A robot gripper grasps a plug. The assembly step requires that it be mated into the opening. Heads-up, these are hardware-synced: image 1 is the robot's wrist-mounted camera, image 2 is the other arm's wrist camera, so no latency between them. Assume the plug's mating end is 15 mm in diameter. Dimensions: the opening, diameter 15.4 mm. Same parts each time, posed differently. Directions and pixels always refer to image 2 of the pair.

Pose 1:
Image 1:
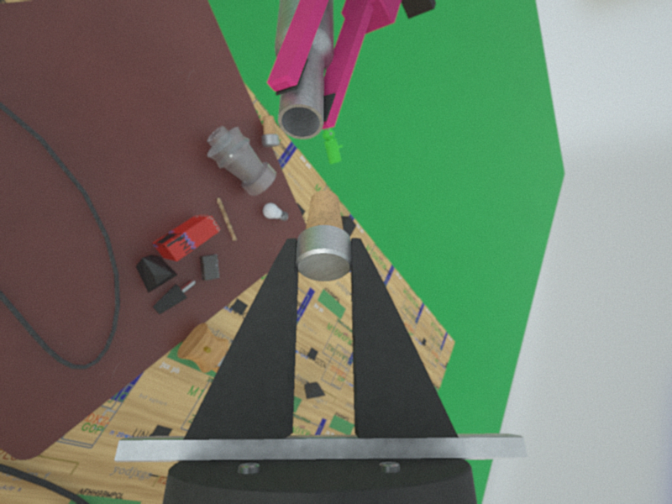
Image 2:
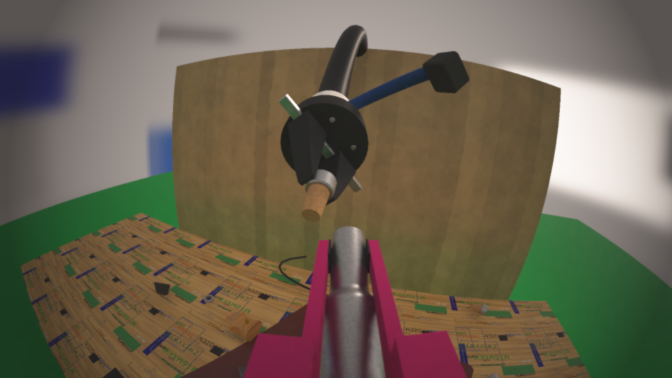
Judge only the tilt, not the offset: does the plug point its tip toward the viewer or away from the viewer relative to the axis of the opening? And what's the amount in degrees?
Away, 7°
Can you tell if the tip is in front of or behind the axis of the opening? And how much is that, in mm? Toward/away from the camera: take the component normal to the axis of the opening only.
Behind, 6.6 mm

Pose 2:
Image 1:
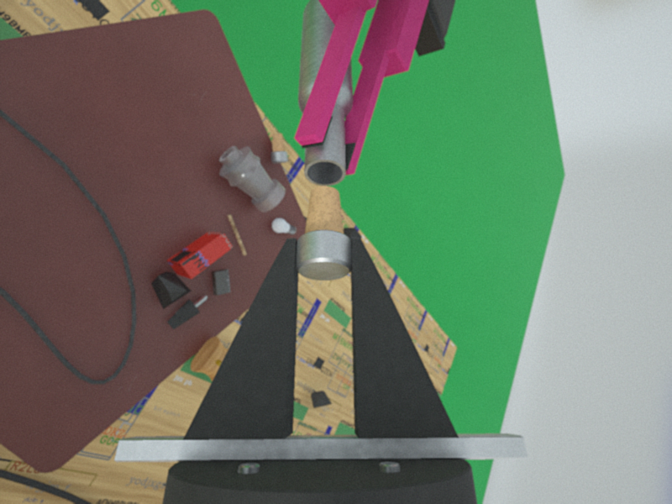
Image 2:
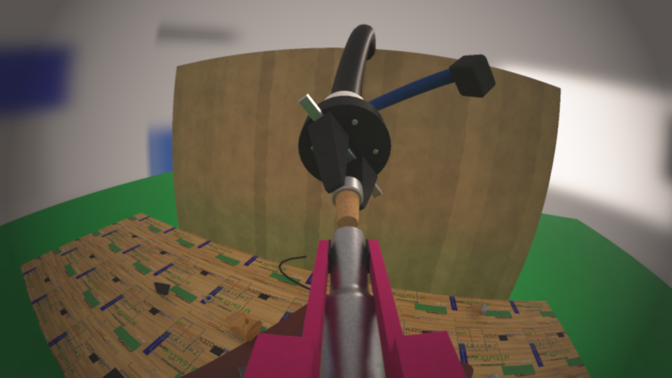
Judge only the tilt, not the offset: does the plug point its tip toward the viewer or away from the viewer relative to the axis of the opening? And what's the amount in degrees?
0°
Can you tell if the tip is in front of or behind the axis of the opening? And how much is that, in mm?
0.0 mm

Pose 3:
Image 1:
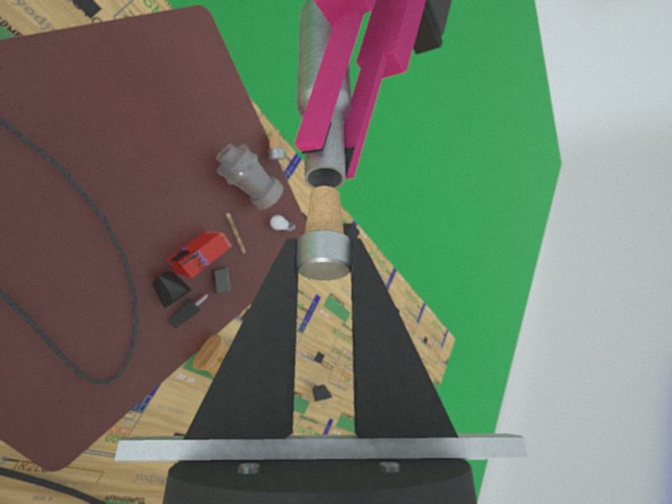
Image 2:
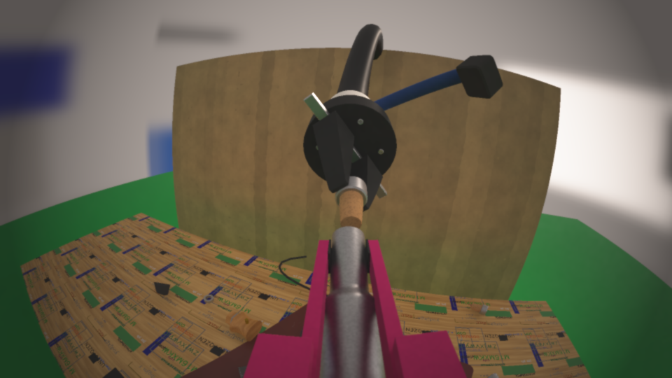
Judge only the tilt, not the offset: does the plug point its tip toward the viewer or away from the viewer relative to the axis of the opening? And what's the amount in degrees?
0°
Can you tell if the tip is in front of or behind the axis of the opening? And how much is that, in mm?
In front, 1.0 mm
